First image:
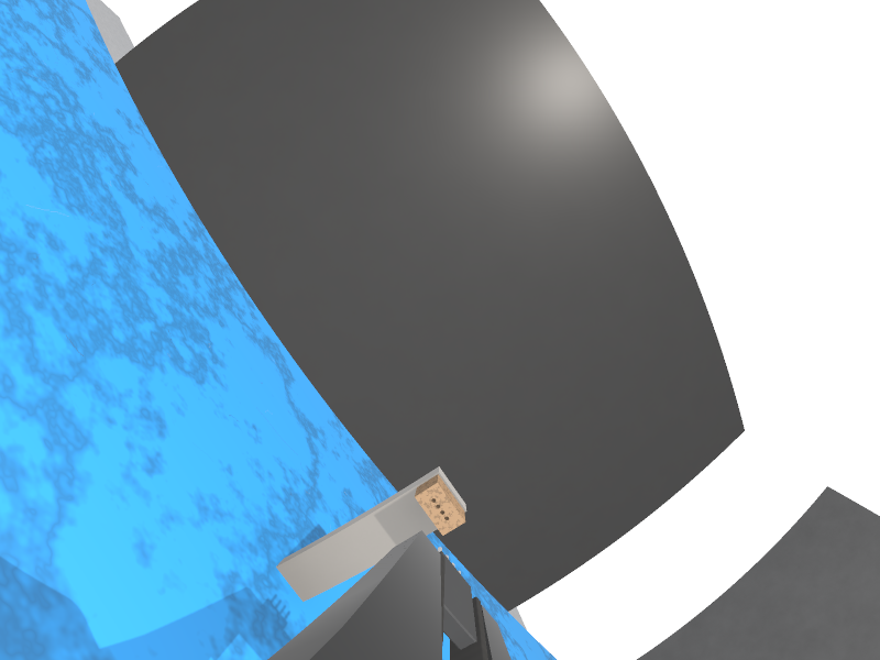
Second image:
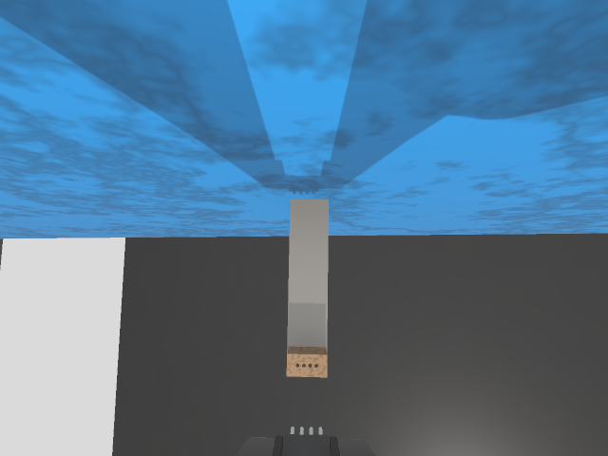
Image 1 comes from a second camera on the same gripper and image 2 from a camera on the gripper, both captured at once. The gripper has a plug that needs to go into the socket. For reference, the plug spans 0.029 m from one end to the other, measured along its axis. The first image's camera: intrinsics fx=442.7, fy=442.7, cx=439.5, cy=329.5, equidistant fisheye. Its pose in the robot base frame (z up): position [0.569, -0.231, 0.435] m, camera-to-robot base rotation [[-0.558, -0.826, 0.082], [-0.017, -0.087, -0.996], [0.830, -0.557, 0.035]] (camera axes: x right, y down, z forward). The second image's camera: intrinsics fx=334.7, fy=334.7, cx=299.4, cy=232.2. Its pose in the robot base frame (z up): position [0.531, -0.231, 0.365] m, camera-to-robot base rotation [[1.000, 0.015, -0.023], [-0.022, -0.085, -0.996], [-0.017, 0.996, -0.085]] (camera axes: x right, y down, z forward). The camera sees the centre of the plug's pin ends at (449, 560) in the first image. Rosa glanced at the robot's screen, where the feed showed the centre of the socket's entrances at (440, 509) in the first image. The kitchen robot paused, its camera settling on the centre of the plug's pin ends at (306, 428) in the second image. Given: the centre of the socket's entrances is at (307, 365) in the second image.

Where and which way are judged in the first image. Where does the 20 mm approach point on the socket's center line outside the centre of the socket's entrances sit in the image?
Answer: (439, 531)

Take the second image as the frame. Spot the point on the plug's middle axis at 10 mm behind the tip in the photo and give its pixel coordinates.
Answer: (306, 449)

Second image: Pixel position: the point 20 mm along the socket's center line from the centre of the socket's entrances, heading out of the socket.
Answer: (307, 383)

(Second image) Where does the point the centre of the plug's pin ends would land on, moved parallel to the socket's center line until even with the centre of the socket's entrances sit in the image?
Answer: (306, 374)

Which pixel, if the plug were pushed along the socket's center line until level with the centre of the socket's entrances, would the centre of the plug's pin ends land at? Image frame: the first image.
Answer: (448, 504)

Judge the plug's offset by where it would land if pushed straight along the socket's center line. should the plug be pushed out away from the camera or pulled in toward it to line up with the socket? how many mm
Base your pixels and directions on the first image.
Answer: pushed out away from the camera, 1.9 mm
